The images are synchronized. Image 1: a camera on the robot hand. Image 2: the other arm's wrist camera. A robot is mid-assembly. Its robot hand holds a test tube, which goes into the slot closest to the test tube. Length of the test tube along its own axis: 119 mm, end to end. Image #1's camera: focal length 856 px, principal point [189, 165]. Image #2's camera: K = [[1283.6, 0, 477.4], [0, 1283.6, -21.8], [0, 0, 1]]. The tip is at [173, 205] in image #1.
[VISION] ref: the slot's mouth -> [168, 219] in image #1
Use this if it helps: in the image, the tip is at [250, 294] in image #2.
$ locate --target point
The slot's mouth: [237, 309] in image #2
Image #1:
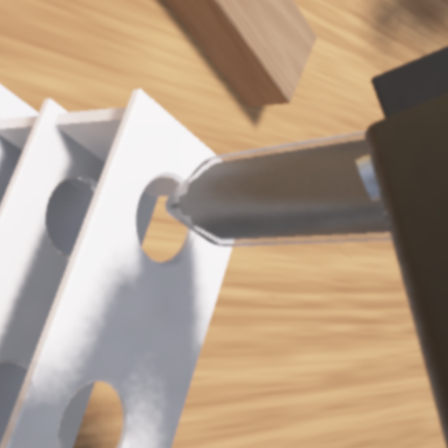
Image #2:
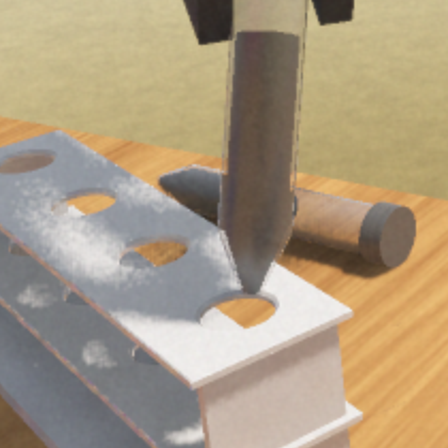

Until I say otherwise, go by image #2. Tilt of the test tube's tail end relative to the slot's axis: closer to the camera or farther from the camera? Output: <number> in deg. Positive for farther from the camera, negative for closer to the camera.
7
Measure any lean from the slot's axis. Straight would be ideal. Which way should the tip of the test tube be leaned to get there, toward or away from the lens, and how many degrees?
Away from the lens, 7°
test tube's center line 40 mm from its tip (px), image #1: [307, 192]
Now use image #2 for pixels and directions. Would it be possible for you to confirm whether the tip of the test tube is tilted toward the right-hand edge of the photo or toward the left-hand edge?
It is tilted toward the left-hand edge.
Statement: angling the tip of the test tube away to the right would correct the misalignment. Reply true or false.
true
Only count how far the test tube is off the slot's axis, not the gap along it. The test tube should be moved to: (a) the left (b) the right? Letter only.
a
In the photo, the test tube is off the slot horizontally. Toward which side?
The right side
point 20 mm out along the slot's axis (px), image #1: [240, 221]
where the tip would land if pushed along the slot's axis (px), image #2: [252, 307]
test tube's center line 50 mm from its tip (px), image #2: [263, 99]
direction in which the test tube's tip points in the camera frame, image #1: [-0.62, 0.10, 0.78]
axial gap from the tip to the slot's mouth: 3.5 mm
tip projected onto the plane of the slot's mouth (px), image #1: [161, 205]
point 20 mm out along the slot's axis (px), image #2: [228, 237]
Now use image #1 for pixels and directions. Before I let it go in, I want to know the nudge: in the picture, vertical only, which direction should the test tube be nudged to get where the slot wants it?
Down
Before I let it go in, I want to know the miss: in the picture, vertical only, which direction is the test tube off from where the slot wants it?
Up
